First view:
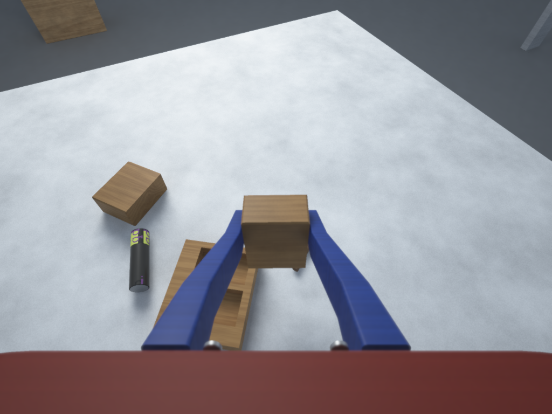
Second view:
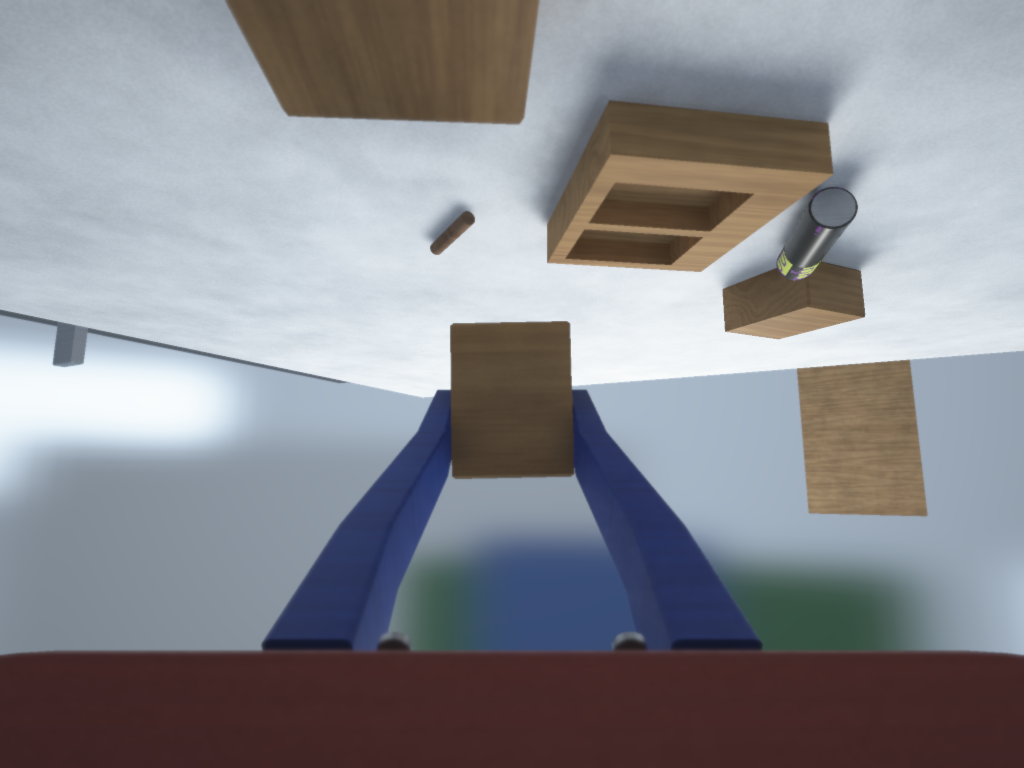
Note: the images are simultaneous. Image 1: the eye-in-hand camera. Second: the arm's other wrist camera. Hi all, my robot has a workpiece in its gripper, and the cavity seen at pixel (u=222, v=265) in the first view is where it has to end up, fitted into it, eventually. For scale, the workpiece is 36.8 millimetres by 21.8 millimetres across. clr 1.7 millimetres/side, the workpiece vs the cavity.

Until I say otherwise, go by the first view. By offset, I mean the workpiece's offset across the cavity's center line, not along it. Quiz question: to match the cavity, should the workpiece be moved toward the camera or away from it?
Away from it
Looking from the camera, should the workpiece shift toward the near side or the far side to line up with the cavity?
Far side
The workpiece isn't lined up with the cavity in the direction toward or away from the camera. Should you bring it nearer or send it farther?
Farther
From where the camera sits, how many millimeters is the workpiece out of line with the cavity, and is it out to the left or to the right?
39.4 mm, to the right
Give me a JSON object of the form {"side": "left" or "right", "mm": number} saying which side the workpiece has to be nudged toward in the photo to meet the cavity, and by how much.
{"side": "left", "mm": 39.4}
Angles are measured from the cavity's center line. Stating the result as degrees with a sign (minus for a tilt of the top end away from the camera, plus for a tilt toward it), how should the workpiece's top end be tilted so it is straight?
+6°
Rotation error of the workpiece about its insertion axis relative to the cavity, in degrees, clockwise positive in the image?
-9
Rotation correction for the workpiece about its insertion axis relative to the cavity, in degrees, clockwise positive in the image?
+9
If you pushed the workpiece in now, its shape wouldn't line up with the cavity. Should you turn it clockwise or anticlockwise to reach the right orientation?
Turn it clockwise.
